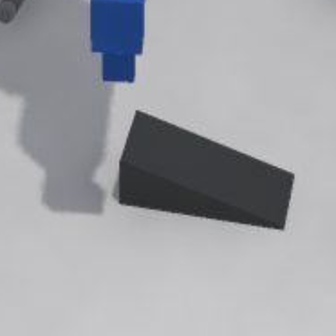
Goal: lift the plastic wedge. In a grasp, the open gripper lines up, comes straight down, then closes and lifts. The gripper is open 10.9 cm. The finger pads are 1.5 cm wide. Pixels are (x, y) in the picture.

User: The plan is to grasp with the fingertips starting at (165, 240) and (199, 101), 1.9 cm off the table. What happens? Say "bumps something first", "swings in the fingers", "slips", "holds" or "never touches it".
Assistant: holds
